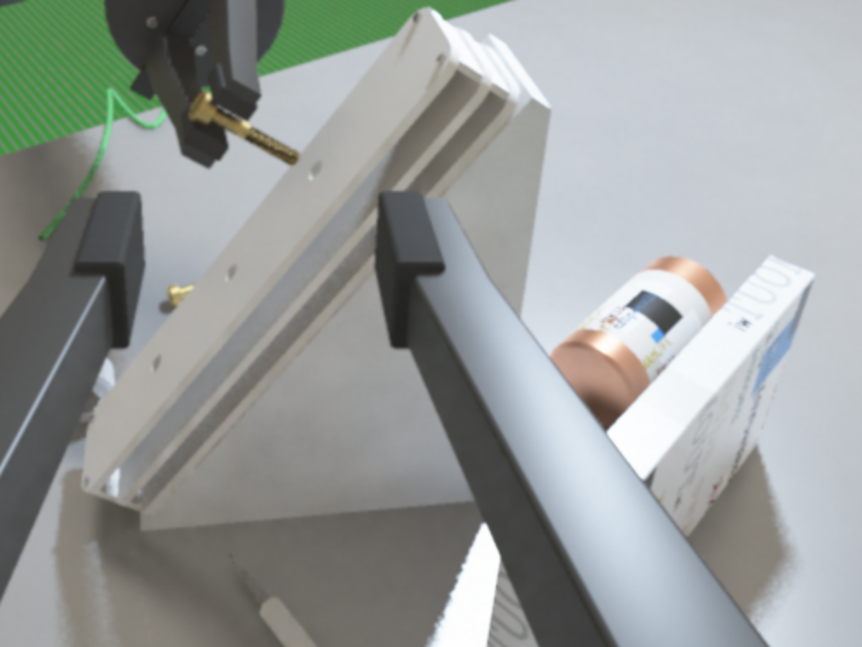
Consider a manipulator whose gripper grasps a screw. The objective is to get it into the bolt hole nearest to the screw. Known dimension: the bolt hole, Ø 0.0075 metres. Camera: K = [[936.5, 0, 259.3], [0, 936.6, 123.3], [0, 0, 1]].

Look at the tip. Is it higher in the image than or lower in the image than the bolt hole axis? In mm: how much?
Lower, 0.2 mm
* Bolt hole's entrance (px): (315, 170)
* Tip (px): (295, 159)
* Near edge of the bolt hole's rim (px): (319, 172)
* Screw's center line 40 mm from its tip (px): (202, 107)
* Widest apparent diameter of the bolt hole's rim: 21 px
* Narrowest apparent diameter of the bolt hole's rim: 8 px
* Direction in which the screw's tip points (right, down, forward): [0.82, 0.46, 0.34]
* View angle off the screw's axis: 67°
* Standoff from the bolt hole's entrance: 8.8 mm
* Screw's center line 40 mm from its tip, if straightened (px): (201, 107)
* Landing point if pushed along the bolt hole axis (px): (315, 170)
